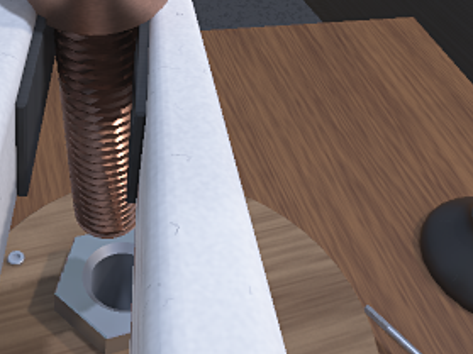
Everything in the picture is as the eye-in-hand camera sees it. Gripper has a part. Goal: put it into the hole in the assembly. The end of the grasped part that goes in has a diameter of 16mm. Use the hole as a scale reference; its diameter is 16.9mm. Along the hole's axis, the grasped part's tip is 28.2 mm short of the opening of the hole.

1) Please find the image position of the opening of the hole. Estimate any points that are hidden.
[123, 275]

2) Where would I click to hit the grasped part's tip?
[108, 209]

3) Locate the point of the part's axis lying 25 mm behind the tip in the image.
[105, 142]

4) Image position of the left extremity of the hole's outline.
[90, 273]

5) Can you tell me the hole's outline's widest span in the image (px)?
67

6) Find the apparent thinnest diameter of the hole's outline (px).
56

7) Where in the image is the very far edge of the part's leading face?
[111, 182]

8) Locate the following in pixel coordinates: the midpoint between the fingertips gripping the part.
[97, 14]

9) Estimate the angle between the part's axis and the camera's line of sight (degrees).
32

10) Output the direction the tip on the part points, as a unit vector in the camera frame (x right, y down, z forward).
[-0.04, 0.71, 0.70]

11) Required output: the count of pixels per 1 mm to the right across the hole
4.0

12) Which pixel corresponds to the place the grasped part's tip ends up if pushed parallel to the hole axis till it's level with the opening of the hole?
[102, 285]

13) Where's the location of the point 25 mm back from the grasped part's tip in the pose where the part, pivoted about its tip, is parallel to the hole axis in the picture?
[115, 128]

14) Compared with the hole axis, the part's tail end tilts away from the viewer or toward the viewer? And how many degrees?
9 deg toward

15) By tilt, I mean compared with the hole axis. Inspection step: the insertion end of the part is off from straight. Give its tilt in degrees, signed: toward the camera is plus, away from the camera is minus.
-9°

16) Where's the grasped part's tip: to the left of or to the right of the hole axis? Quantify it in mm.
5.1 mm left

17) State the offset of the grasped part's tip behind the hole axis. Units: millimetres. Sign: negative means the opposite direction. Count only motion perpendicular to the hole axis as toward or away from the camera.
-3.4

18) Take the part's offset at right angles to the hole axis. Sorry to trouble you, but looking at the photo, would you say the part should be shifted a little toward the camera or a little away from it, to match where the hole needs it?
away

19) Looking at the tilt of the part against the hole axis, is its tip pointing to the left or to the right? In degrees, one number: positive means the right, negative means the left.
4

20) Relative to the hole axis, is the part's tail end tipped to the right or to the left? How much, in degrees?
4 deg left

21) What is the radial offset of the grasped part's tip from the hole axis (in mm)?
6.1
